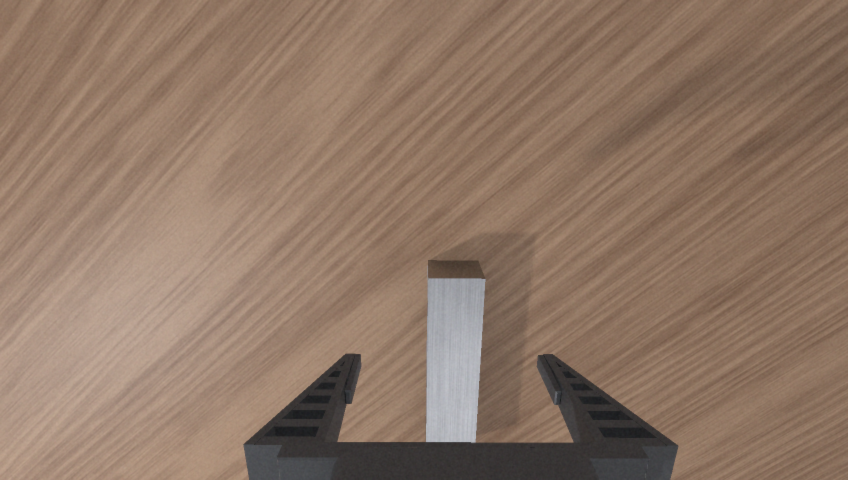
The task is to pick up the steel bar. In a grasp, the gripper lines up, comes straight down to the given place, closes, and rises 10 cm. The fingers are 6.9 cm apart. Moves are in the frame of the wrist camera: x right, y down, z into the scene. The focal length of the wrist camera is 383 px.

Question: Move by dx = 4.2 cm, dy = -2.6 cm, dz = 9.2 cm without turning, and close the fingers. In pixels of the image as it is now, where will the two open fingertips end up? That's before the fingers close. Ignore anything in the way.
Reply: (452, 272) and (561, 273)

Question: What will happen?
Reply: A finger hits the steel bar on the way in.

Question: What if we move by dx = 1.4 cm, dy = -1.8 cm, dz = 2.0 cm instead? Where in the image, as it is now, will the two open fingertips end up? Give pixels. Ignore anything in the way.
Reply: (399, 304) and (554, 305)

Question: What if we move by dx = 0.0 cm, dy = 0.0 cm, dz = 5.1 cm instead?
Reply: (377, 329) and (508, 329)

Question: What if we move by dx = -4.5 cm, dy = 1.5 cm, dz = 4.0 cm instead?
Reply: (284, 364) and (423, 364)
